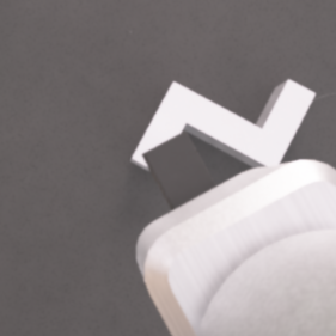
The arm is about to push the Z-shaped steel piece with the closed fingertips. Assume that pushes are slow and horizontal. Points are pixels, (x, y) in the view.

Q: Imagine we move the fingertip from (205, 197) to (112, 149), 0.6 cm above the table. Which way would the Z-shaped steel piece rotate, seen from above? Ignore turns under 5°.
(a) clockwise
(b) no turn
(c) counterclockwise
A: a
